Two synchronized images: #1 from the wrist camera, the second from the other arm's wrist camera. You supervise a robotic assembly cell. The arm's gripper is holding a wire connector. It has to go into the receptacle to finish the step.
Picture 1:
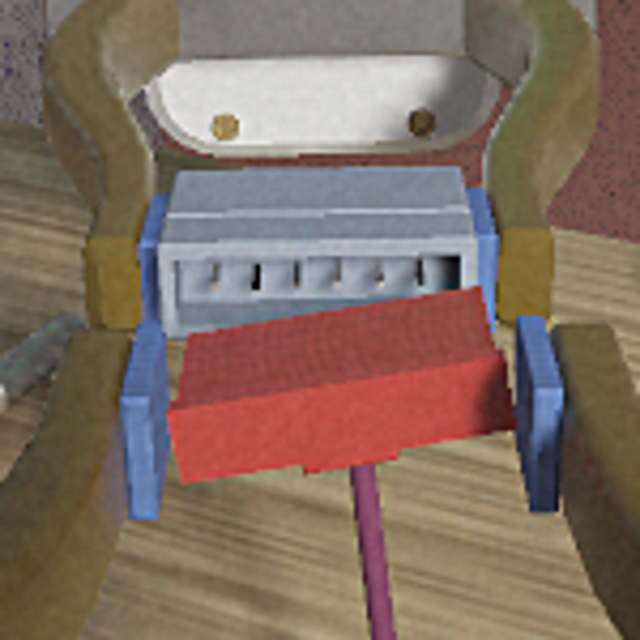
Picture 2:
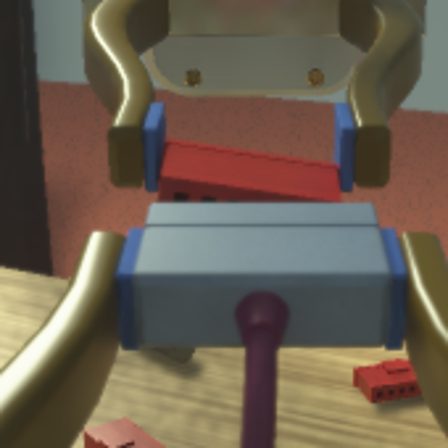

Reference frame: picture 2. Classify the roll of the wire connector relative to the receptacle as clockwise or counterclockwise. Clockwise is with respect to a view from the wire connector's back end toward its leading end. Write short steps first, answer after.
Across its leading end, its midline runs from (157, 196) to (338, 222)
Matched to the receptacle, that would run from (157, 209) to (340, 209)
So it's rolled about 9° counterclockwise
Final answer: Counterclockwise
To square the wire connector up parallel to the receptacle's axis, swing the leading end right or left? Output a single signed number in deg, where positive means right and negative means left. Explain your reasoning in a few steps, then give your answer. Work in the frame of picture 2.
Leading end at (248, 209)
10 mm back along its center line: (249, 185)
If it were straight, that would be at (249, 185)
The difference has a component of 0.0 px left
At about 6.15 px/mm, that's 0.0 / 6.15 = 0.0 mm
Its back end leans asin(0.0 / 10) = 0° that way
Final answer: 0
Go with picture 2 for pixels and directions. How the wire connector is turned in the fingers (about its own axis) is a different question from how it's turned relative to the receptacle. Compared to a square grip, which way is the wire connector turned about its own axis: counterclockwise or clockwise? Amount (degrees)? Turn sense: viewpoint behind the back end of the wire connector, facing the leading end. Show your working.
Across its leading end, its midline runs from (157, 196) to (338, 222)
Square in the fingers, that would run from (157, 209) to (340, 209)
So it's rolled about 9° counterclockwise
Final answer: Counterclockwise, 9°
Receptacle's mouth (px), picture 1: (318, 291)
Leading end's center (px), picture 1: (339, 340)
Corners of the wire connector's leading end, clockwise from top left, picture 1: (187, 332), (481, 284), (491, 347), (202, 395)
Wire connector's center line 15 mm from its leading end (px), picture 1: (341, 411)
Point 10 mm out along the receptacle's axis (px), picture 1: (317, 331)
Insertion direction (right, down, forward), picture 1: [-0.01, -0.40, 0.92]
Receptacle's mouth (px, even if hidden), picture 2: (262, 236)
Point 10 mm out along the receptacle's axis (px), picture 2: (262, 209)
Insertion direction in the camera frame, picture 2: [0.00, 0.40, -0.92]
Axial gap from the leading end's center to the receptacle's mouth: 11.0 mm
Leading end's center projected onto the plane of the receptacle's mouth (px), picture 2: (247, 239)
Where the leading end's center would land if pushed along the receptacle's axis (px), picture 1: (338, 295)
